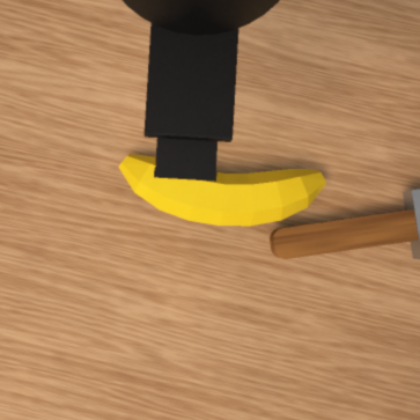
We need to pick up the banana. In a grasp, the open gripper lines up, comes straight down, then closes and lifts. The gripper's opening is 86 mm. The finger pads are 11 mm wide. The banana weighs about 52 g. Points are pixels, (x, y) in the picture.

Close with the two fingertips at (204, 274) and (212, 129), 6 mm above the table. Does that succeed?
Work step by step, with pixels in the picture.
Way in: clear.
The fingers overlap it by 20 mm from their tips.
Width at the pads: 30 mm
Once gripped, the pads press on it head-on.
Weight: about 52 g
Center of mass: (222, 192), 8 mm horizontally from the middle of where it's gripped
The pads can hold that.
Answer: Yes
